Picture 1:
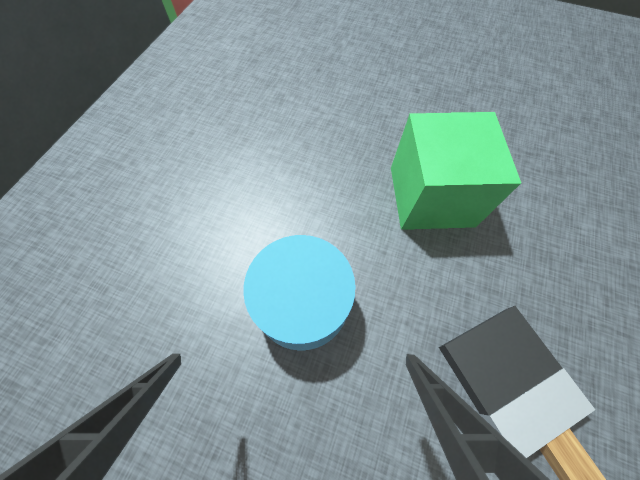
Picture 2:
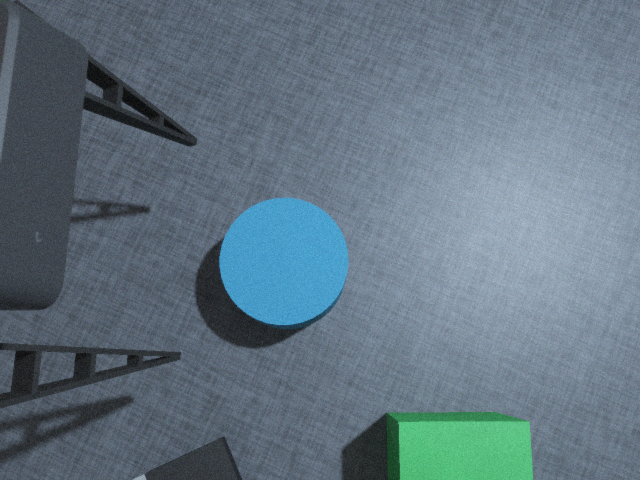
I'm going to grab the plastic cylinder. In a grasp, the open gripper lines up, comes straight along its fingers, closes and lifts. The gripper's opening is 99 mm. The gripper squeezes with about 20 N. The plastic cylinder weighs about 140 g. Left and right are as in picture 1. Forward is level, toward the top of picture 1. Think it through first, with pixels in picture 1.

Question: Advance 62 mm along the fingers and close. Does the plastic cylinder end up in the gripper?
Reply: Open fingertips: (223, 304) and (378, 305)
Their height above the table: 28 mm
Way in: clear.
The fingers overlap it by 18 mm from their tips.
Width at the pads: 65 mm
Once gripped, the pads press on it about 15° from head-on.
Weight: about 140 g
Center of mass: (301, 294)
The pads can hold that.
Answer: Yes
